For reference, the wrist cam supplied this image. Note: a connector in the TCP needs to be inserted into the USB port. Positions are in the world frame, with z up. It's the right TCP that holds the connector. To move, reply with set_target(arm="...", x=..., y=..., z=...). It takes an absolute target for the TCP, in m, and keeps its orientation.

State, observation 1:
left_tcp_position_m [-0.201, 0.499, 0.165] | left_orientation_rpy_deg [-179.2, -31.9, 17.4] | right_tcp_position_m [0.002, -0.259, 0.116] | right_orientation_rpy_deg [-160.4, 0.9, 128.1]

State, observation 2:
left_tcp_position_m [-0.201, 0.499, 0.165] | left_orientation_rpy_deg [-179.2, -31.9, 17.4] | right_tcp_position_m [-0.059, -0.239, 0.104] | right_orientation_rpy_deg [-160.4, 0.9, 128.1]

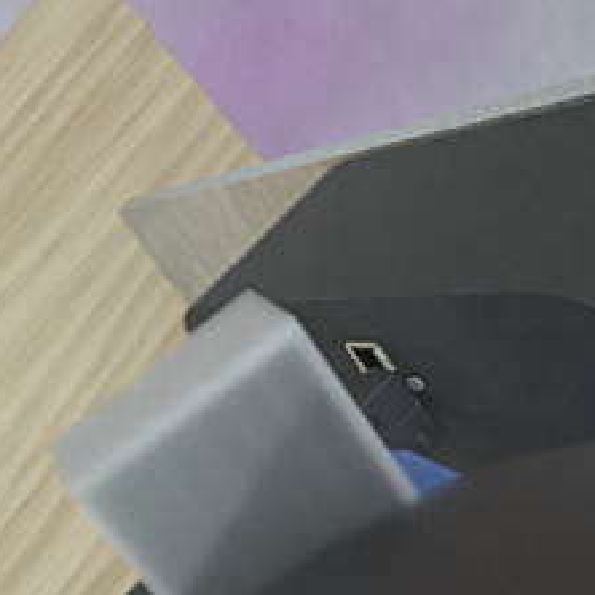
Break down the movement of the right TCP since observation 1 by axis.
[-0.061, 0.020, -0.012]
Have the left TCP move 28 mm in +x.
set_target(arm="left", x=-0.173, y=0.499, z=0.165)
